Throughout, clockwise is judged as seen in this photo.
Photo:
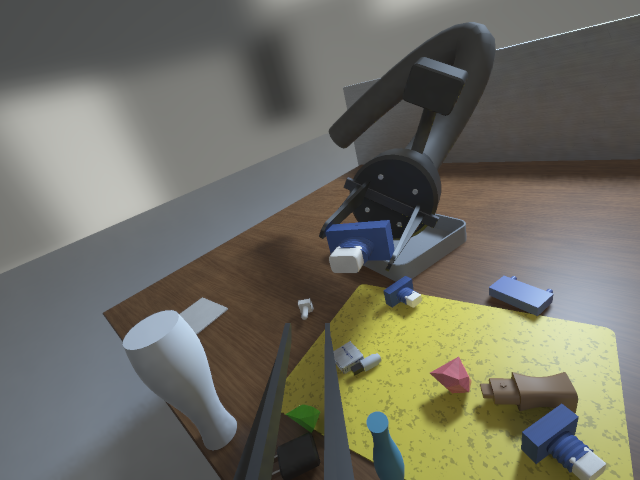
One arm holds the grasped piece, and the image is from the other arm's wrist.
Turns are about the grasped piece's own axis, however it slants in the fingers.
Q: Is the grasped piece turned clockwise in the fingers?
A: no

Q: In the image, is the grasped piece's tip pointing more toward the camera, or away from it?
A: toward

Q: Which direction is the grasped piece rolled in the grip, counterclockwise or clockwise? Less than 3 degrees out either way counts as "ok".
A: counterclockwise
